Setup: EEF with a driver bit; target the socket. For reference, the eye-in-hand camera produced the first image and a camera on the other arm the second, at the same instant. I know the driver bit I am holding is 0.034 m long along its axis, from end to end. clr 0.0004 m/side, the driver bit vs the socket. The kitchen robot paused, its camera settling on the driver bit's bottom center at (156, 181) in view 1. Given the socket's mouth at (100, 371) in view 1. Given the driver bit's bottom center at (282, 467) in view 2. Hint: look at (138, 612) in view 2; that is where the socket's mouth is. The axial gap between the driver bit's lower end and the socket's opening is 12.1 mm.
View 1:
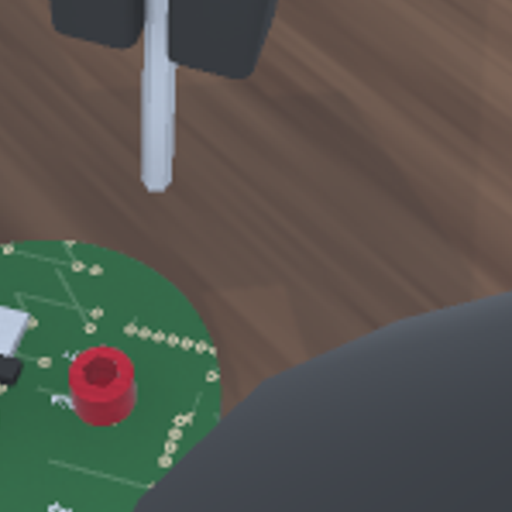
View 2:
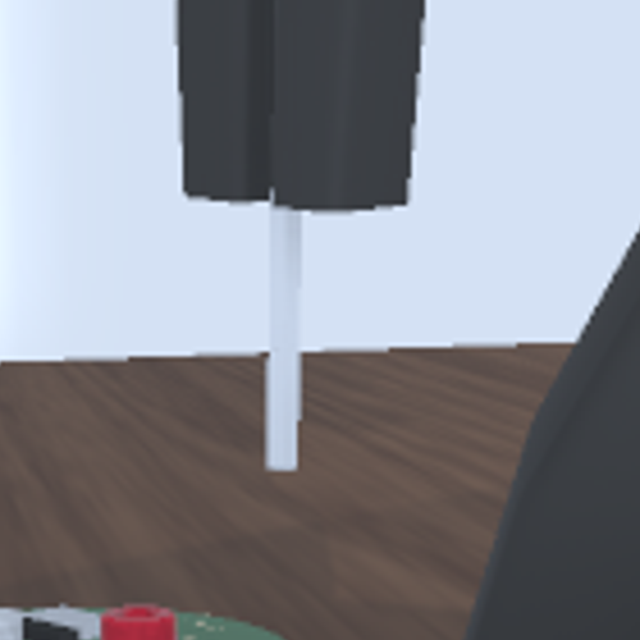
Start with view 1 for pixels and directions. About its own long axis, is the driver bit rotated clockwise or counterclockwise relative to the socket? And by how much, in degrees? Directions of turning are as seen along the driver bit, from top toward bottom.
Can't tell exactly from this view: somewhere between 5° clockwise and 26° counterclockwise. I'd look again from closer, or from another side.

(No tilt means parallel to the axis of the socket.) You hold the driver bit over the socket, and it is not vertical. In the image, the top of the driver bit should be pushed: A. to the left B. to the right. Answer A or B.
A

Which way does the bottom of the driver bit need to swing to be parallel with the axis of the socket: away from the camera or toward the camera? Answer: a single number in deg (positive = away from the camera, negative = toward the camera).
-5

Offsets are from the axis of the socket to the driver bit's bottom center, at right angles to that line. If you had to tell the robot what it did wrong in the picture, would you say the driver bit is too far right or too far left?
I'd say it's too far right.

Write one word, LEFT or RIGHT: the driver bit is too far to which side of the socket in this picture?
RIGHT

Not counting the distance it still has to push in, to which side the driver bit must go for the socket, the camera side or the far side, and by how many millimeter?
To the camera side, 16 mm.

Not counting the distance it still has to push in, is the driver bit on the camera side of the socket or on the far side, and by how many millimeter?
On the far side, 16 mm.
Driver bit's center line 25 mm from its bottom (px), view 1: (160, 33)
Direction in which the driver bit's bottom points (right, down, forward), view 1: [-0.05, 0.71, 0.71]
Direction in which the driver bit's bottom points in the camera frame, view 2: [0.02, 0.97, 0.25]
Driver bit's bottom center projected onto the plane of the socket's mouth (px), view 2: (283, 587)
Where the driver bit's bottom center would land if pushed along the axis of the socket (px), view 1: (161, 248)
